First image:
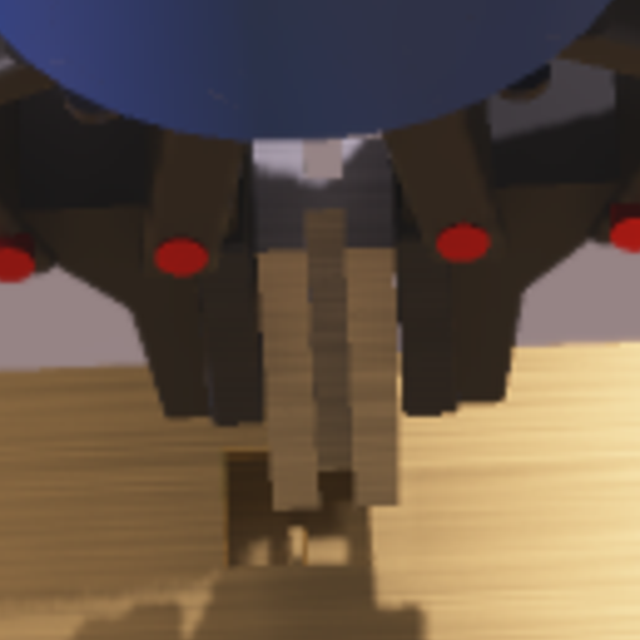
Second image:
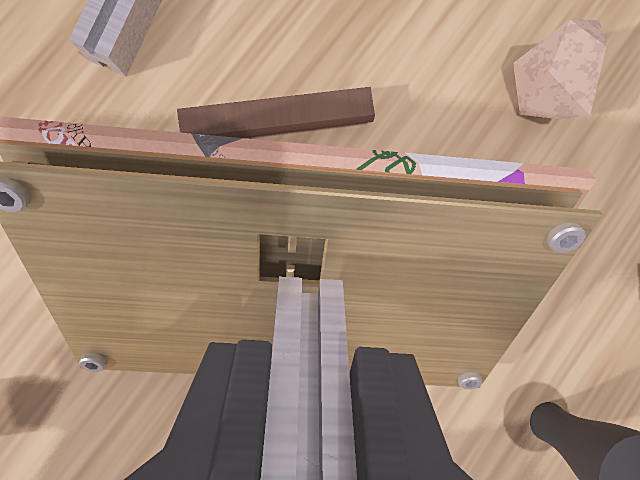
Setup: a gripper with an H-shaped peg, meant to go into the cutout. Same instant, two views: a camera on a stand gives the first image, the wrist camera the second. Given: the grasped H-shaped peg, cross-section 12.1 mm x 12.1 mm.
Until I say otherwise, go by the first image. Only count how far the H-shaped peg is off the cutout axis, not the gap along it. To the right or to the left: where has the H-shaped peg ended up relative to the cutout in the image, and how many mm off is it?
To the right, 4.0 mm
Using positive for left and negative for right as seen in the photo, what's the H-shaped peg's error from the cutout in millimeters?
-4.0 mm
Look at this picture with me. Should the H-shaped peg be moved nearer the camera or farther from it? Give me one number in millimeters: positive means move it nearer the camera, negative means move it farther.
-1.2 mm
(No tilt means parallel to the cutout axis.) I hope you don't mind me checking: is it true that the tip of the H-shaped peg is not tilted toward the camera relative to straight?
Yes
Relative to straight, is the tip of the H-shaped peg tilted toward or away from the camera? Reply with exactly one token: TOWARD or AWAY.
AWAY
